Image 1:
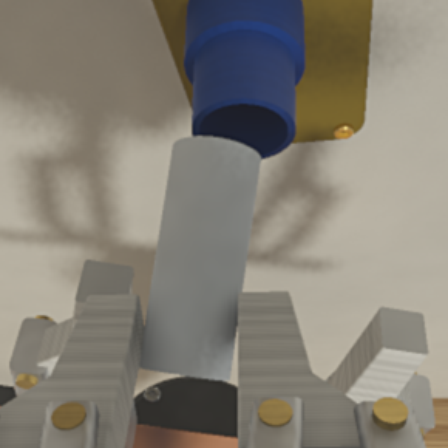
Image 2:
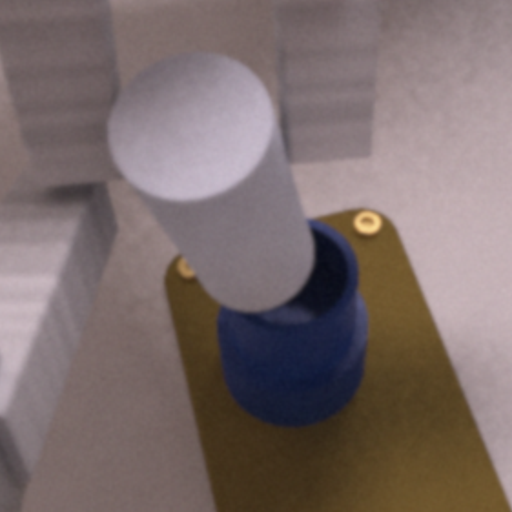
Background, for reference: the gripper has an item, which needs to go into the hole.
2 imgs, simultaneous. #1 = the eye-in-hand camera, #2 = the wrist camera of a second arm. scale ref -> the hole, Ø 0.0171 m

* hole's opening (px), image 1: (243, 132)
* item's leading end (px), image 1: (216, 154)
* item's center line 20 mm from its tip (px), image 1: (201, 258)
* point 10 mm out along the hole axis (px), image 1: (242, 178)
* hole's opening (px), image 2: (290, 272)
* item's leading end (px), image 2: (254, 254)
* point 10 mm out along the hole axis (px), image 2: (289, 233)
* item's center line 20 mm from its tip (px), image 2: (229, 201)
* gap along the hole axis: 5 mm
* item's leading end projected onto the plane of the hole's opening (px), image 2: (256, 273)
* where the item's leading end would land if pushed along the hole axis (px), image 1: (217, 130)

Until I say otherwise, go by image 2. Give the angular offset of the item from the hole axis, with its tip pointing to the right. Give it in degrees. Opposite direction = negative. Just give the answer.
7

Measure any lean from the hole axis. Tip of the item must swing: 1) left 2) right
1

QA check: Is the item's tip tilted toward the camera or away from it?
The tip is tilted 14° away from the camera.

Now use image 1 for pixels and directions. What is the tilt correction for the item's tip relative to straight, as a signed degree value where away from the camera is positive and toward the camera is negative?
+14°

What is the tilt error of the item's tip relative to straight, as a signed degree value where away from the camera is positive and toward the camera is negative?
-14°

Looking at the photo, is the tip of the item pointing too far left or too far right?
It's pointing too far right.
